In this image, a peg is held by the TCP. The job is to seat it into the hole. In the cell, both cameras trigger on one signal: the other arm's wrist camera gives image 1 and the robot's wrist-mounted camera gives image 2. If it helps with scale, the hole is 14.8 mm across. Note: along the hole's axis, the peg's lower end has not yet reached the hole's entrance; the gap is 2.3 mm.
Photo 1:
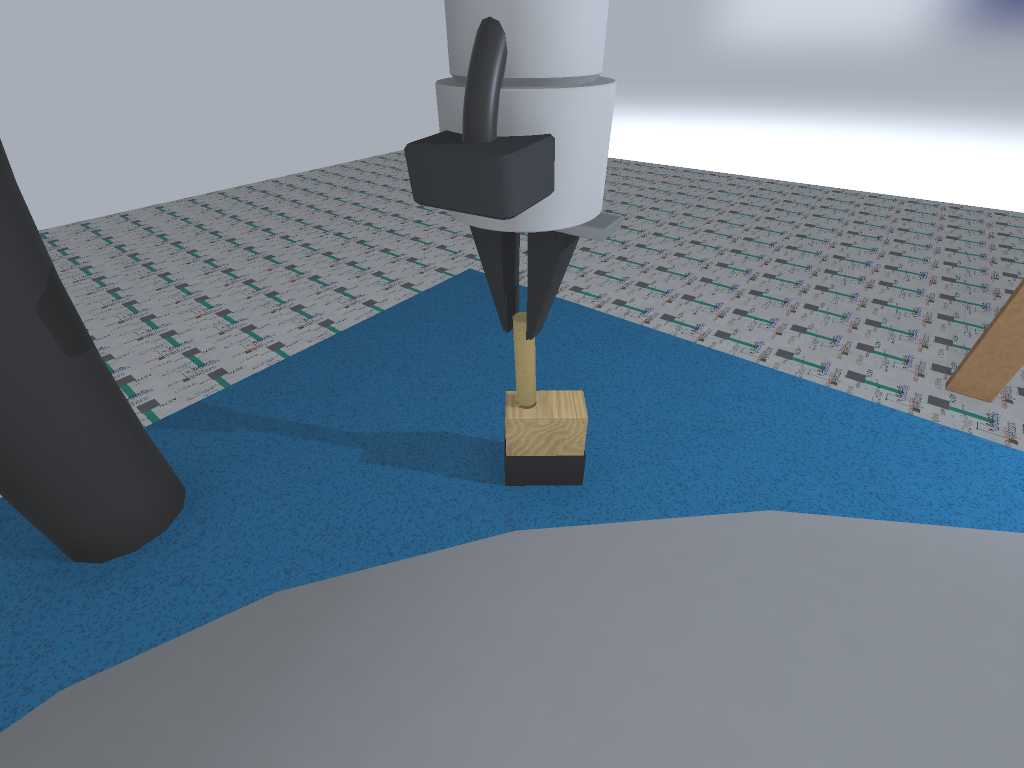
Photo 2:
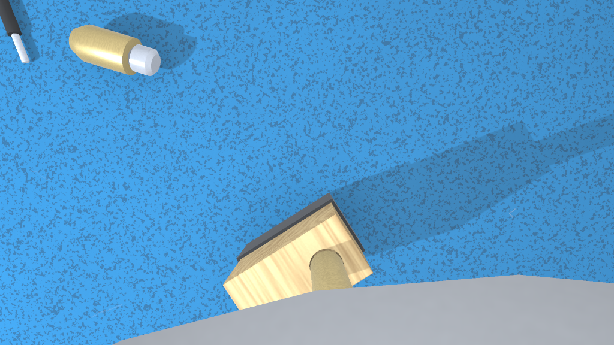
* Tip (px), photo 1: [526, 400]
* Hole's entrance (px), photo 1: [526, 402]
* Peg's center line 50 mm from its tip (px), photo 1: [524, 341]
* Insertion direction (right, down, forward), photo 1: [0.02, 0.78, 0.62]
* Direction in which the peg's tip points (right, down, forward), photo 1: [0.05, 0.79, 0.61]
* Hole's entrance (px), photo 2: [326, 265]
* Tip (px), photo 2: [326, 266]
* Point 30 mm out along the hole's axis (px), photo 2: [330, 291]
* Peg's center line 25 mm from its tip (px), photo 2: [331, 288]
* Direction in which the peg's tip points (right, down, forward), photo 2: [-0.03, -0.05, 1.00]
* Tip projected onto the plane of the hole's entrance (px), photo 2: [326, 265]
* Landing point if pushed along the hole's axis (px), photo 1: [526, 402]
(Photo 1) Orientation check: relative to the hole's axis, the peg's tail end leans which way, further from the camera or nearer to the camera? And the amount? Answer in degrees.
Further, 1°
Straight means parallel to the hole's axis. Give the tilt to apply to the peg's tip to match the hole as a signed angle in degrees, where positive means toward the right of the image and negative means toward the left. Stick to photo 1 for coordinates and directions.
-2°
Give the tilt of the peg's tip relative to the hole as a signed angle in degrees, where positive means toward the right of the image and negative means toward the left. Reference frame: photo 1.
+2°
